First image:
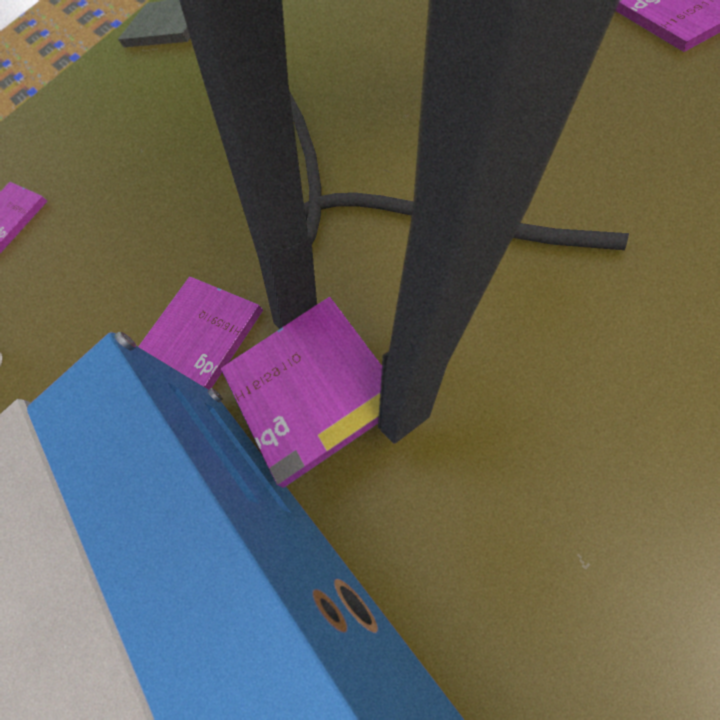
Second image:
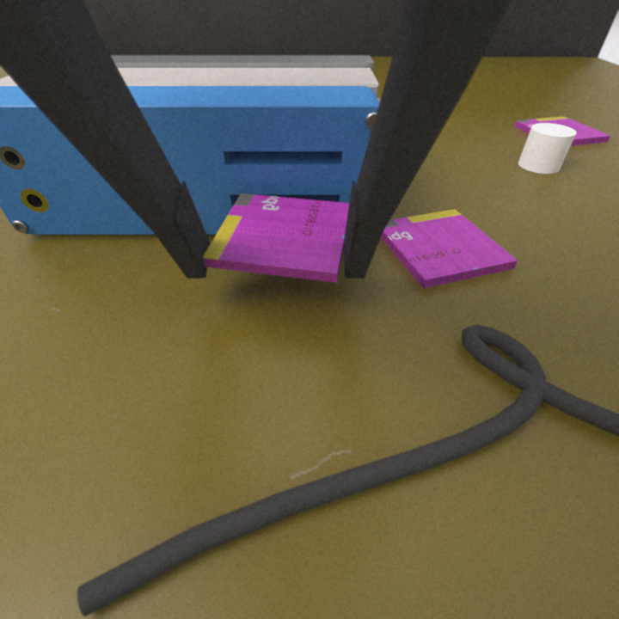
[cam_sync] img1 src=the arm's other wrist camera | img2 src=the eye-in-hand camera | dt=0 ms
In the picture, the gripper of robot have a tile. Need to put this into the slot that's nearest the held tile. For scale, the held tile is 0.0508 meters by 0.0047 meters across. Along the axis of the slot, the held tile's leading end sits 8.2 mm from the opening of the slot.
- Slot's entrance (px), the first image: [244, 453]
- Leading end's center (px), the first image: [249, 423]
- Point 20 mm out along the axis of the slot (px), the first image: [287, 411]
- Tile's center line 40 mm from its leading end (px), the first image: [346, 358]
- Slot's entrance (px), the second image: [285, 200]
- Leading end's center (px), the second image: [295, 202]
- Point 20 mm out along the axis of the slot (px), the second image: [283, 222]
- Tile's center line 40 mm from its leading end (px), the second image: [274, 256]
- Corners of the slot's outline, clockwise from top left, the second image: [229, 194], [340, 194], [339, 206], [231, 206]
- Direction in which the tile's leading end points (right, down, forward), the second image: [0.18, -0.71, 0.68]
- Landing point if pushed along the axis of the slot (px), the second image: [295, 194]
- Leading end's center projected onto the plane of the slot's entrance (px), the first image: [231, 441]
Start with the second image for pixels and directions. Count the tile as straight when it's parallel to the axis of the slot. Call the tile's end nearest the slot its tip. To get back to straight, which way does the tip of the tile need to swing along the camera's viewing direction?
Away from the camera
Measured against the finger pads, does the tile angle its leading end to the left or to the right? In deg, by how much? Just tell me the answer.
Right, 10°
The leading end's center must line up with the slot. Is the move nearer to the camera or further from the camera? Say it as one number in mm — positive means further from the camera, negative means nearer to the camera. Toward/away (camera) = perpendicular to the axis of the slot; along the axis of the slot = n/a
3.7
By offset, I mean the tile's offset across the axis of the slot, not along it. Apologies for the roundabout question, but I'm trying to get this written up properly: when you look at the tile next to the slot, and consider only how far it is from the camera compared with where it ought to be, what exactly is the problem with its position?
It's too close to the camera
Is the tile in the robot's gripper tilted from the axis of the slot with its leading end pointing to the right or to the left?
Right
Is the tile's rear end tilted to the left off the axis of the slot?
Yes
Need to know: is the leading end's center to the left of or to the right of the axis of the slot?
Right
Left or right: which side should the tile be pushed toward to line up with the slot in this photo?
left
